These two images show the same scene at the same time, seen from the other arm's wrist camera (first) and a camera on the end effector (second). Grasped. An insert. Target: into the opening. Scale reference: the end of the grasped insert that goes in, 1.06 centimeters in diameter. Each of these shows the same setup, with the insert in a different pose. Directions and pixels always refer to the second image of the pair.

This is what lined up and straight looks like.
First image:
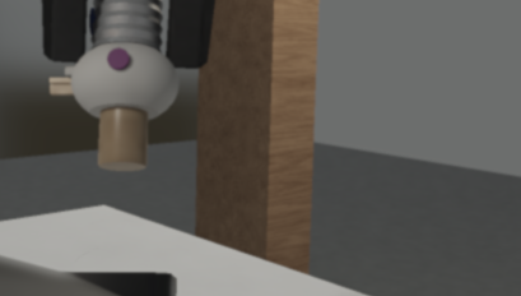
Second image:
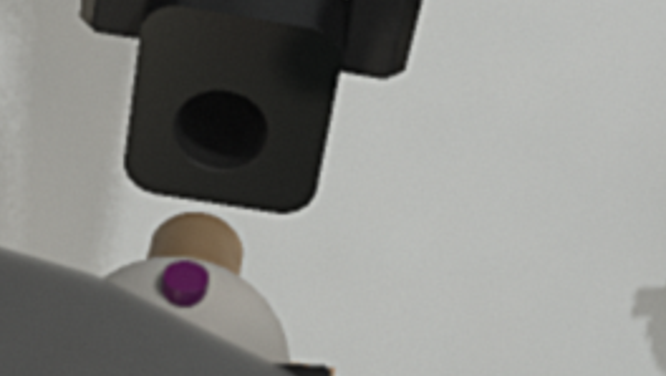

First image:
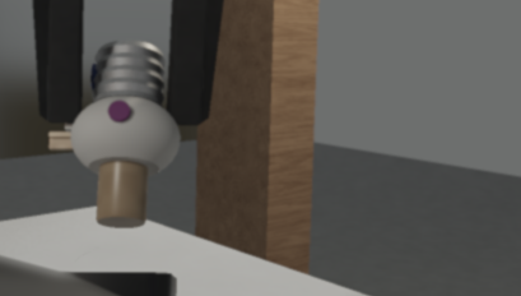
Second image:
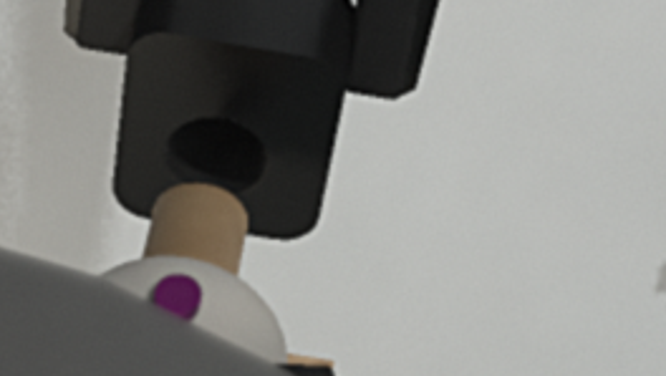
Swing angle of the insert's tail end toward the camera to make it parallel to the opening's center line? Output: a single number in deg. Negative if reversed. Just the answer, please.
7
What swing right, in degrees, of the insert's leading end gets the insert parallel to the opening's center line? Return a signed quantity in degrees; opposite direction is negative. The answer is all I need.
0
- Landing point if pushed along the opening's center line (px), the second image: [215, 148]
